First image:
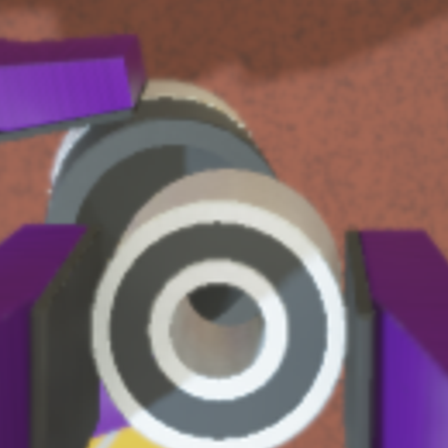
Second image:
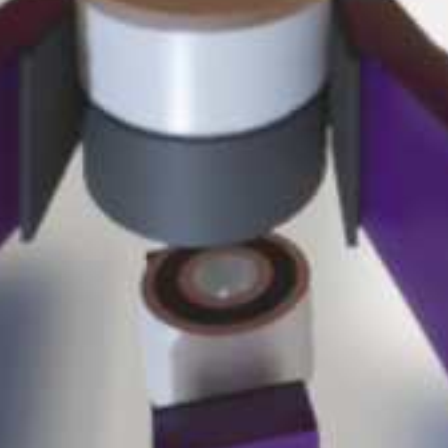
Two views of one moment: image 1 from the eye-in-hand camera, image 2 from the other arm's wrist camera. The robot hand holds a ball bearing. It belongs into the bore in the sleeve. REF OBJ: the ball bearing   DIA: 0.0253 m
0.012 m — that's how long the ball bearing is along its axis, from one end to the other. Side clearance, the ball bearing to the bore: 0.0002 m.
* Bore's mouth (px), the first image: [170, 239]
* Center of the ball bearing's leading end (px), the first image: [228, 283]
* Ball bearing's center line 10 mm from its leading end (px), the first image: [220, 321]
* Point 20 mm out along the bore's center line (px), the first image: [182, 301]
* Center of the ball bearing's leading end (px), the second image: [225, 274]
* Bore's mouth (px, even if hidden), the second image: [206, 152]
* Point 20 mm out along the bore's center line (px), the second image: [207, 281]
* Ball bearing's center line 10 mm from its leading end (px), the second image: [229, 344]
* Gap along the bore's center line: 24 mm
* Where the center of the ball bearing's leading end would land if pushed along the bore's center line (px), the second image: [225, 128]
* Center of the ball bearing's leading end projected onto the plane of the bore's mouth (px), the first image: [204, 214]
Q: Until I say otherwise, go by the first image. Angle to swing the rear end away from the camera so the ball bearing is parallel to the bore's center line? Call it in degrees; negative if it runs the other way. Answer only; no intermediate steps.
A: 4.3
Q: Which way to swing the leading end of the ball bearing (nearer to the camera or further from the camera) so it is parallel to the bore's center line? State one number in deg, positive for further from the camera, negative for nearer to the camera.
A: -4.3
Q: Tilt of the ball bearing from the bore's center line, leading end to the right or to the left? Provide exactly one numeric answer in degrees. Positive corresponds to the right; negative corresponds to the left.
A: 11.3
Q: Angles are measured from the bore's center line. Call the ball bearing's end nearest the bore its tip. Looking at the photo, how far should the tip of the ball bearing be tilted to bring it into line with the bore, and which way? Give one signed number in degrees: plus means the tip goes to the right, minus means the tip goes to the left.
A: -11.3°
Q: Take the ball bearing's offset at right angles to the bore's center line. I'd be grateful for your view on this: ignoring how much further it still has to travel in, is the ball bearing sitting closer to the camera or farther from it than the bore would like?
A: closer
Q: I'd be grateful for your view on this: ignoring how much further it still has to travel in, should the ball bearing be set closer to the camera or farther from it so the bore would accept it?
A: farther
